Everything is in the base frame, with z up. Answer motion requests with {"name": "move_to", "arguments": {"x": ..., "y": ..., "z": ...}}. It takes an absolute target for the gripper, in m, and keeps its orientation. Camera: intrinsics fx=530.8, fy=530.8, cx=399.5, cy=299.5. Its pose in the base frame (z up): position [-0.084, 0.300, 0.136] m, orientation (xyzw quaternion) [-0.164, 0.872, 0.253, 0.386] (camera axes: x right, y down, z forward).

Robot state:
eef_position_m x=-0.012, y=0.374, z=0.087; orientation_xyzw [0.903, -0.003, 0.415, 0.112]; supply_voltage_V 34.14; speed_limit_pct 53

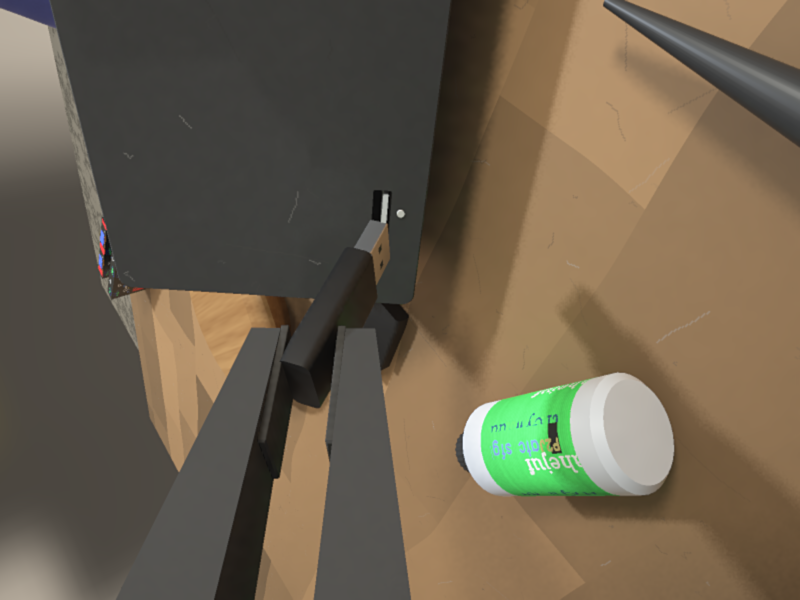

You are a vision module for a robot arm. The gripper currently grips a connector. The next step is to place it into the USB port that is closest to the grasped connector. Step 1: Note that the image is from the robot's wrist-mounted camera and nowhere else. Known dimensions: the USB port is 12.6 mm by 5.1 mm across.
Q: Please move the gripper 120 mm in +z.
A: {"name": "move_to", "arguments": {"x": -0.012, "y": 0.374, "z": 0.207}}

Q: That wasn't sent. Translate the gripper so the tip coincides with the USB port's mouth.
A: {"name": "move_to", "arguments": {"x": 0.000, "y": 0.374, "z": 0.077}}
